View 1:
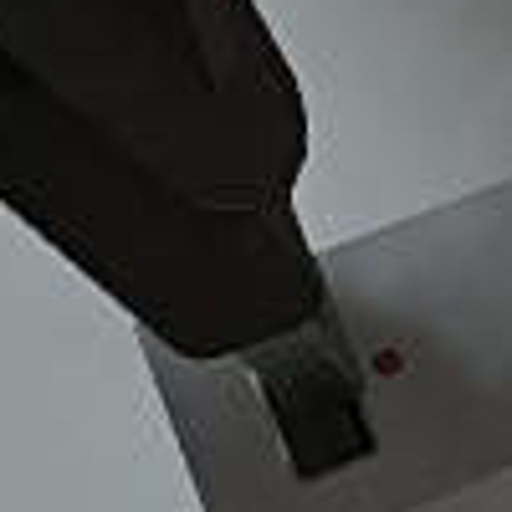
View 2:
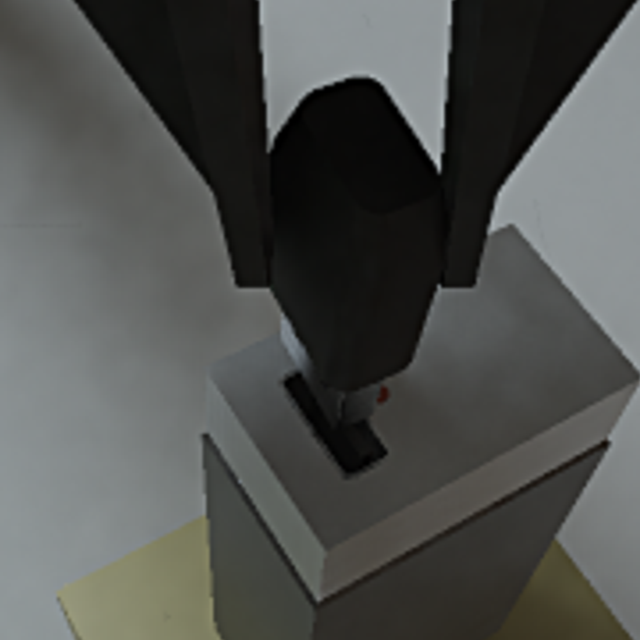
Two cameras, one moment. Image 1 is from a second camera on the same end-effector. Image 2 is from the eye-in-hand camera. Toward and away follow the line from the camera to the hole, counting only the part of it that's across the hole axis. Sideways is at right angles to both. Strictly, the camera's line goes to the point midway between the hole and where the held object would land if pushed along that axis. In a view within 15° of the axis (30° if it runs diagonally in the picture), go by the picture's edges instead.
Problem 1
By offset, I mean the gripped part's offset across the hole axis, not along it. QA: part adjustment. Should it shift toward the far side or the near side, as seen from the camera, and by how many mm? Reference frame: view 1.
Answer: Near side, 4 mm
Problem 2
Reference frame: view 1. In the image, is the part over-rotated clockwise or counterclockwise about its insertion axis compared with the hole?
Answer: clockwise
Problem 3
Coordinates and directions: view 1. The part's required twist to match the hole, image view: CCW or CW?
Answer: CCW
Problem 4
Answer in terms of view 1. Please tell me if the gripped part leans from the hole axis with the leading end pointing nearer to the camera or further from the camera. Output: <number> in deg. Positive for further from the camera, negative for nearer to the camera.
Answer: 5
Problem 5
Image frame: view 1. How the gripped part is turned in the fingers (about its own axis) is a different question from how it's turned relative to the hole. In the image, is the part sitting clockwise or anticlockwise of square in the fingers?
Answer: anticlockwise
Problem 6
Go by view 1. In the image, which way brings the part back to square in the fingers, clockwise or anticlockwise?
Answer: clockwise
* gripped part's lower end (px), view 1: (309, 335)
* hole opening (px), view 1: (309, 396)
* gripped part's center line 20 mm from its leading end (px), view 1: (157, 176)
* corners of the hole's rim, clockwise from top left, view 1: (243, 344), (317, 314), (377, 449), (300, 482)
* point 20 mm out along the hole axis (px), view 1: (155, 221)
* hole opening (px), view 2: (334, 417)
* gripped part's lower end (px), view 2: (326, 375)
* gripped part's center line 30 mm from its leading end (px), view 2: (360, 192)
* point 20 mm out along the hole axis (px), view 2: (351, 296)
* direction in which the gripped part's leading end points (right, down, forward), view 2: [-0.11, 0.39, 0.91]
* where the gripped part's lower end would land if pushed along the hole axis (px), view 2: (325, 378)
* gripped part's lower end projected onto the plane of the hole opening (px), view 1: (313, 340)
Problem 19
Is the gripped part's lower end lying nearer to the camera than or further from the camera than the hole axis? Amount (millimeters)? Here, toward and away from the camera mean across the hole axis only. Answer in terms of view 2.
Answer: further, 4 mm
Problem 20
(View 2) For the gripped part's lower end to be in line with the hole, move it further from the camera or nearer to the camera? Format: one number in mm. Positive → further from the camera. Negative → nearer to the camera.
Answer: -4
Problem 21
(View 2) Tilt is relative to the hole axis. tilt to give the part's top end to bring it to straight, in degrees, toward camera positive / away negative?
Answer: -5°
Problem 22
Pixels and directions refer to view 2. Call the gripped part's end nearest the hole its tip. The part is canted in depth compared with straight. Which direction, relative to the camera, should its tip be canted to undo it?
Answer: Toward the camera
